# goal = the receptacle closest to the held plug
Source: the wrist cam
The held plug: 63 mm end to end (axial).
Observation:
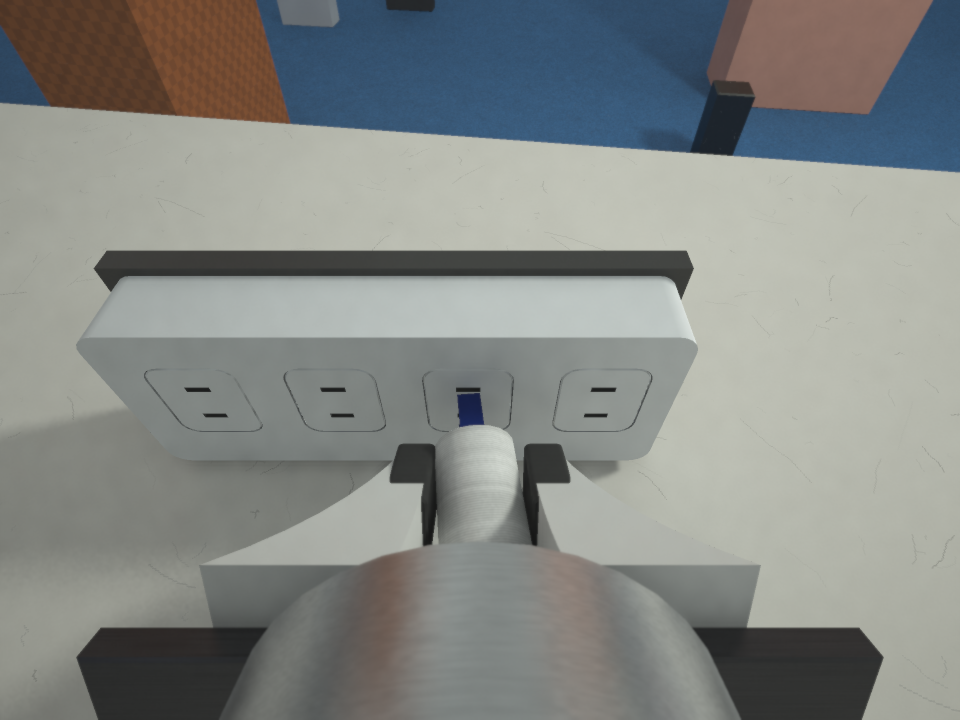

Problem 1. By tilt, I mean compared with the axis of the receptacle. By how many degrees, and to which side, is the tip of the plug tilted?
5° to the left
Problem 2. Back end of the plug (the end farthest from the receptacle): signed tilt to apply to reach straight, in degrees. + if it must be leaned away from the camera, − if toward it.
7°
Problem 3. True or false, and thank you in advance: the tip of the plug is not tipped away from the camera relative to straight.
False
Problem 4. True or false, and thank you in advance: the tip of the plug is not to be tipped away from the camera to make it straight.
True
